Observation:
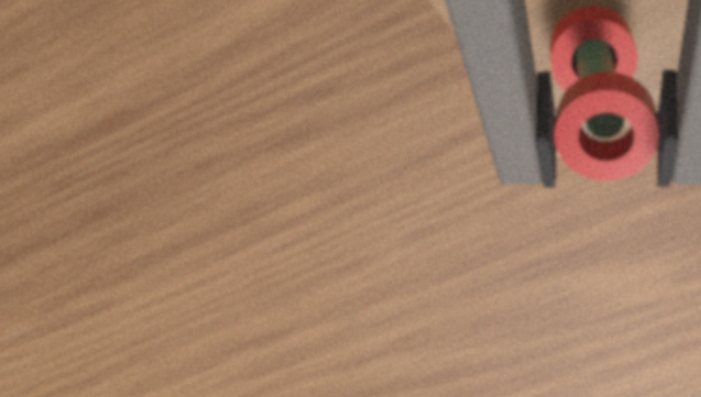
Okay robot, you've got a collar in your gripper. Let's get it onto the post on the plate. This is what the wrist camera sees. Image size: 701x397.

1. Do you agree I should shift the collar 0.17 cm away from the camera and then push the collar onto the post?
No. Tilt the collar's tail end 5.1 degrees right, pivoting on its leading end. Then make that move, and slide it straight on.
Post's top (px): (605,123)
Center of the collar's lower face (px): (606,116)
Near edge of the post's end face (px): (603,109)
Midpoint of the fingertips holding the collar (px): (606,155)
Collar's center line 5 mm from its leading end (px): (606,133)
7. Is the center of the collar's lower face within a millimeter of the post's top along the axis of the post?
Yes
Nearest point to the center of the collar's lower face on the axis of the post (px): (606,126)
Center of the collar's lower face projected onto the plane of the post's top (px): (606,113)
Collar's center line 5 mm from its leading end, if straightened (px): (609,132)
